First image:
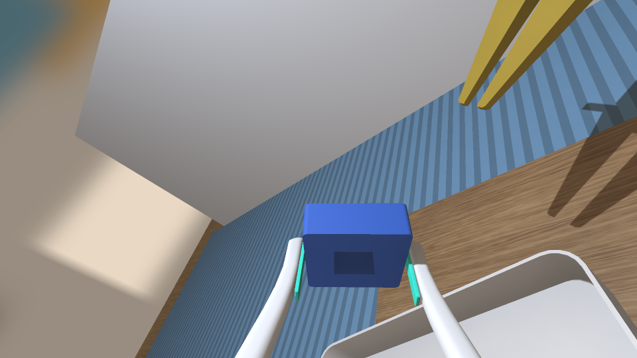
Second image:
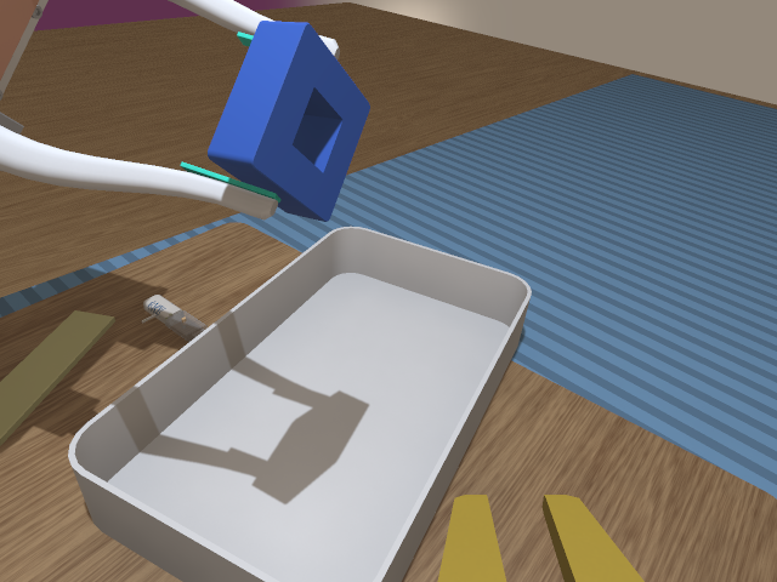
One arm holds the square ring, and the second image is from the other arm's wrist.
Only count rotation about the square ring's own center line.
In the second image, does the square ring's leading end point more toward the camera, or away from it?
Toward
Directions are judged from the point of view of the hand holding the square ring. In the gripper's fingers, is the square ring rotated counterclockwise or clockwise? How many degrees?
0 degrees
